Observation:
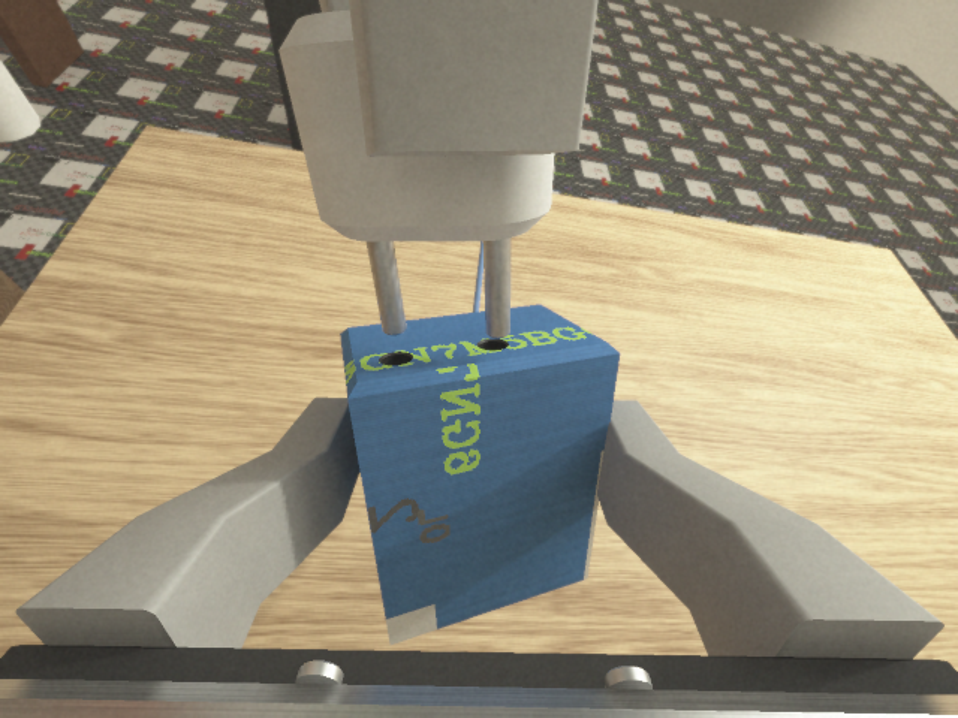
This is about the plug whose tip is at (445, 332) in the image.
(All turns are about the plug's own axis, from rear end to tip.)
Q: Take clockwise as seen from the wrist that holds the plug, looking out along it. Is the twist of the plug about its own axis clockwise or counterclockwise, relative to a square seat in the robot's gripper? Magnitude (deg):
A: Clockwise, 27°
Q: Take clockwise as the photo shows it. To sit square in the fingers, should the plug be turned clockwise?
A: No
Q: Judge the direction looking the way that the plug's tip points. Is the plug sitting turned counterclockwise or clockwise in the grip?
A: Clockwise
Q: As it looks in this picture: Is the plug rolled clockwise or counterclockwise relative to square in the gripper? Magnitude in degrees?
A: Clockwise, 27°
